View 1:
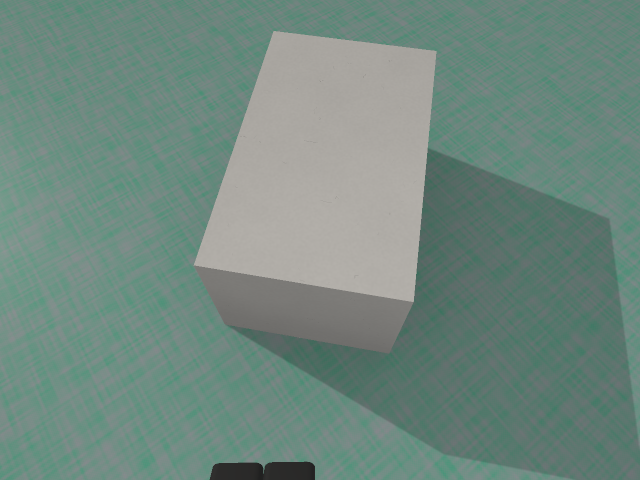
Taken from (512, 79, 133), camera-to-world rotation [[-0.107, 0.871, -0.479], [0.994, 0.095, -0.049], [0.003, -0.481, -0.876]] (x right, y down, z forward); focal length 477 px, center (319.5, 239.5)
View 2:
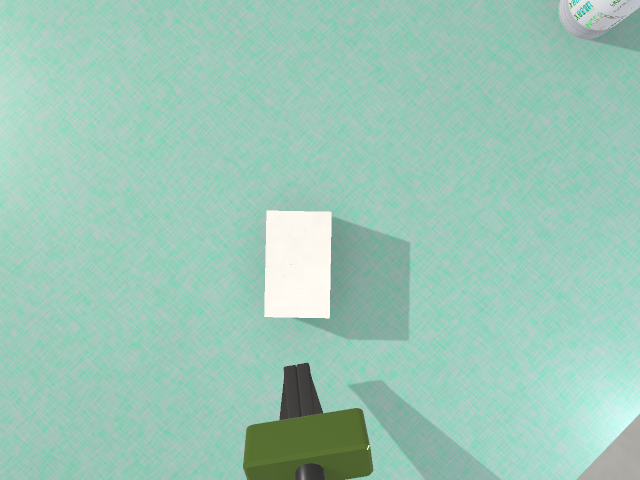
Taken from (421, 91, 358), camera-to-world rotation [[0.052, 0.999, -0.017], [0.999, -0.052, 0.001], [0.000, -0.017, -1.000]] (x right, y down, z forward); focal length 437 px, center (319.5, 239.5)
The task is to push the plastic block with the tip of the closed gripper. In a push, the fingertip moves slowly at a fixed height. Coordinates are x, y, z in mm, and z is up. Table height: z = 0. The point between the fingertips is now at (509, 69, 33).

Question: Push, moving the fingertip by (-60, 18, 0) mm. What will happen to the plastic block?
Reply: It slides, and turns counterclockwise by about 15° (seen from above).
